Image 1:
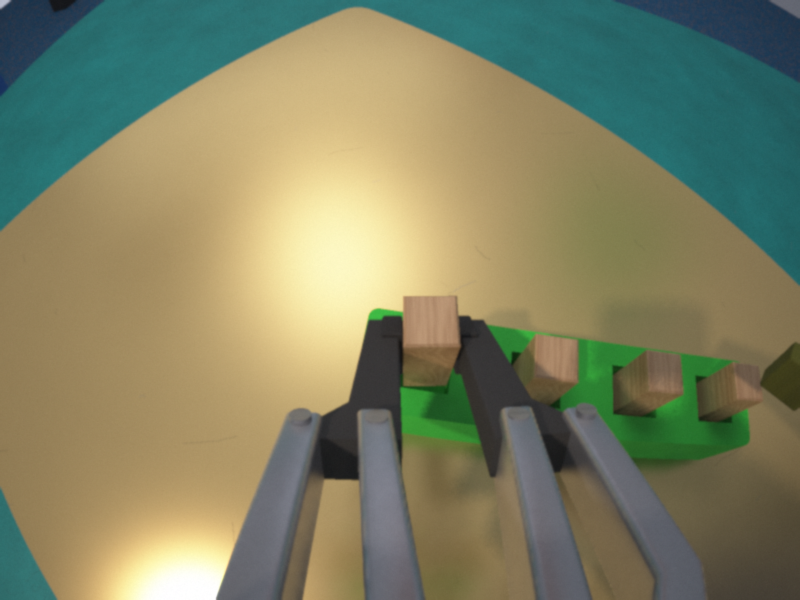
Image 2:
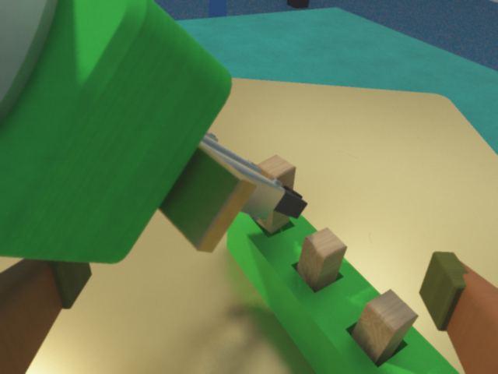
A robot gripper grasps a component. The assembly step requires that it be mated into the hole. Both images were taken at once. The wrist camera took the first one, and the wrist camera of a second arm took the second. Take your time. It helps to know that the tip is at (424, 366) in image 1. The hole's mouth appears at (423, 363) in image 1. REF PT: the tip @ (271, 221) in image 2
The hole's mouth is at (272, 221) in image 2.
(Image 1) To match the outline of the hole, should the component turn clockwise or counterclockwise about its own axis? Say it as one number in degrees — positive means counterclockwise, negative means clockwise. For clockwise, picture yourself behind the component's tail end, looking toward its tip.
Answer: -10
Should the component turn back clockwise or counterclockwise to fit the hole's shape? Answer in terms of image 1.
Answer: clockwise
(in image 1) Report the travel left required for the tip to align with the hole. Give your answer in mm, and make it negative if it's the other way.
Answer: +0.3
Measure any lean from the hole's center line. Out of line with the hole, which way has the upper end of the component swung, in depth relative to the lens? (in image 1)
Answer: Toward the lens
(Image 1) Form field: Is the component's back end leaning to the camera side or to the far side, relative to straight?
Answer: The back end leans 2° to the camera side.
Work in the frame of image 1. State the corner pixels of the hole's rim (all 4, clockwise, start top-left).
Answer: (400, 334), (454, 342), (447, 394), (391, 385)
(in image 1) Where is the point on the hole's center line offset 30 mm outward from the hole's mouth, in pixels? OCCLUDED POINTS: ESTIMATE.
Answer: (430, 330)
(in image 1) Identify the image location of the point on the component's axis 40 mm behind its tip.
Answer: (430, 323)
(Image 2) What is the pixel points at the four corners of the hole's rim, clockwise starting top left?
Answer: (249, 216), (276, 205), (295, 225), (268, 238)
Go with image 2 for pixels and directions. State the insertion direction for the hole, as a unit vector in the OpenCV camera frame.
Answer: [-0.06, 0.76, 0.64]
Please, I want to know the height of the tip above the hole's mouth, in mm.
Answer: 0.6 mm
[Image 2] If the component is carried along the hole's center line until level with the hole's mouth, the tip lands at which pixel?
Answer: (271, 221)
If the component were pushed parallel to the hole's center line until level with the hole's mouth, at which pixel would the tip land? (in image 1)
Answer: (424, 366)
